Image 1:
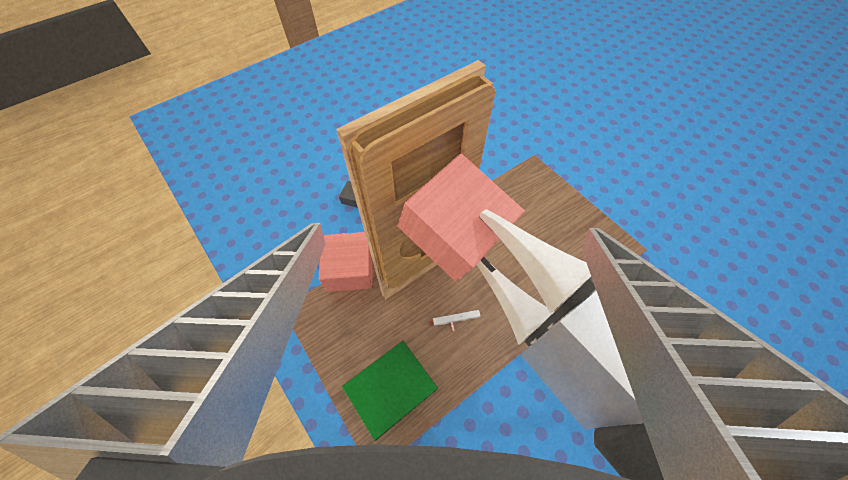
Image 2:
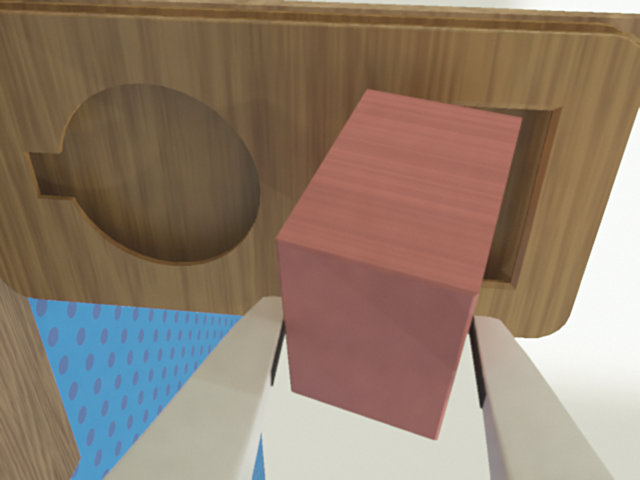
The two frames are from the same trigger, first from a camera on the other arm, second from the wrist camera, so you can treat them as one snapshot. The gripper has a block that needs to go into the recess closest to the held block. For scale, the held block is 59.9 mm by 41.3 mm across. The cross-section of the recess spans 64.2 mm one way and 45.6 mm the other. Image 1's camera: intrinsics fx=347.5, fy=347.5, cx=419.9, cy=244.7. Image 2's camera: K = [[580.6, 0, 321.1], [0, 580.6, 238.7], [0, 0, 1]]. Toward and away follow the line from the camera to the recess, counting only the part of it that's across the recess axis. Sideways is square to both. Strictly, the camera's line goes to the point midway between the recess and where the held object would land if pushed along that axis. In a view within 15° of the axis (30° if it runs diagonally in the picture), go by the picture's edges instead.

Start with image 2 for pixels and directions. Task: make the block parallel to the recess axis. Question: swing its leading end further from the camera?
yes

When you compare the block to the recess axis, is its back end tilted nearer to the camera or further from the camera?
further

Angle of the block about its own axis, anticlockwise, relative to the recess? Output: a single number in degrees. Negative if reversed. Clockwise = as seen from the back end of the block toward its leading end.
-1

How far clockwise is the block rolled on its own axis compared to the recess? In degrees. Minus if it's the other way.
1

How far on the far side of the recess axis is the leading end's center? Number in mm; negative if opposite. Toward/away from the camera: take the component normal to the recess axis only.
-12.9

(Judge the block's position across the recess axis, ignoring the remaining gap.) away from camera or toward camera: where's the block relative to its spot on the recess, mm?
toward camera, 12.9 mm

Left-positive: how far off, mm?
8.3 mm

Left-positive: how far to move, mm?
-8.3 mm

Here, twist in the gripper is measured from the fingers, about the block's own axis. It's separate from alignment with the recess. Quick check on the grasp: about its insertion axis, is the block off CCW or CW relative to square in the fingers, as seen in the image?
CCW

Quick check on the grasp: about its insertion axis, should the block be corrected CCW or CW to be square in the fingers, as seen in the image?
CW

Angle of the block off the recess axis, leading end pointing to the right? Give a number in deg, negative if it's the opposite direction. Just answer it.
17

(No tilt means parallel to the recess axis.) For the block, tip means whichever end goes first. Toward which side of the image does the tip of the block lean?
Right
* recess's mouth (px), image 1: (430, 165)
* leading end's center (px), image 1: (427, 190)
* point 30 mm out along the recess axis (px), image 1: (455, 190)
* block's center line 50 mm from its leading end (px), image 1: (476, 235)
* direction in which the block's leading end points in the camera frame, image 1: [-0.72, -0.69, 0.10]
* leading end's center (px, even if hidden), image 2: (429, 188)
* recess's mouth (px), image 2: (458, 202)
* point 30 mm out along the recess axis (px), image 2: (468, 255)
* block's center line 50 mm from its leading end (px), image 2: (381, 312)
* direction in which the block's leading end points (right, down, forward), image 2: [0.36, -0.67, 0.65]
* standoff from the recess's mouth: 11.0 mm
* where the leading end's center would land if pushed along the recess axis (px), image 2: (427, 171)
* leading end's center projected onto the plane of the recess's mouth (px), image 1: (419, 181)

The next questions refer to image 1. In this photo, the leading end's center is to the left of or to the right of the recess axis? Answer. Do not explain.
left

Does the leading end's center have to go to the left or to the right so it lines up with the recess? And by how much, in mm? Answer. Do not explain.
right, 14.5 mm
